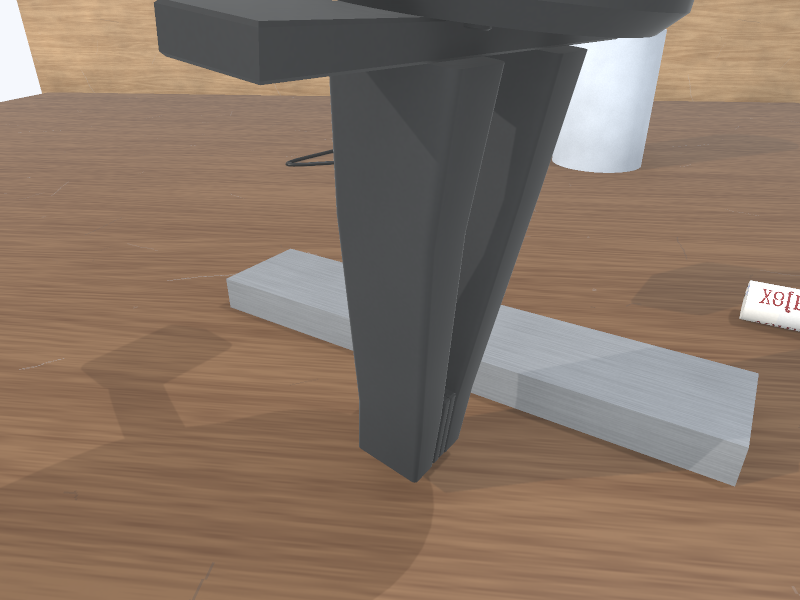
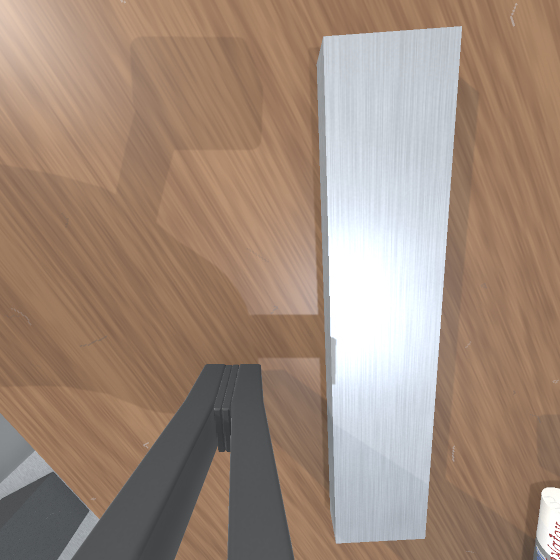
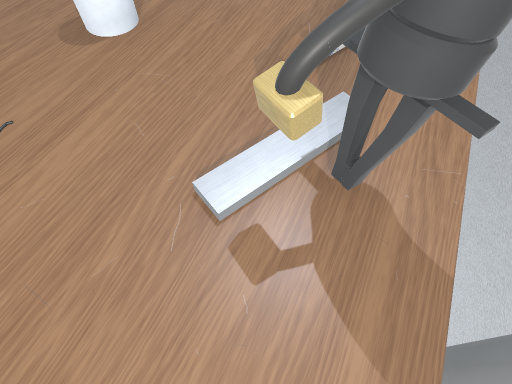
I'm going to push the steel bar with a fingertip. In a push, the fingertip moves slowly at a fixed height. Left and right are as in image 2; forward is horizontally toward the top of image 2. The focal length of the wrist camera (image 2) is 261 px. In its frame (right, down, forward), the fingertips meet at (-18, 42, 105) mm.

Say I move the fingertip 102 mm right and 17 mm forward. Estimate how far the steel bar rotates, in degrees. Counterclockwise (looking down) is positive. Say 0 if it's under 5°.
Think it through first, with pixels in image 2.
The push goes from (234, 383) to (494, 344).
In image 2, it goes mostly right.
The center of mass is at (378, 333).
The push's line passes below the center of mass.
Pushing right, below the center of mass, turns it counterclockwise.
Answer: 41

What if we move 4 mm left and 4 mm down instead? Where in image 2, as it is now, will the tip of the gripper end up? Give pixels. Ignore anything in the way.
(225, 378)

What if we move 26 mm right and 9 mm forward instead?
(299, 363)
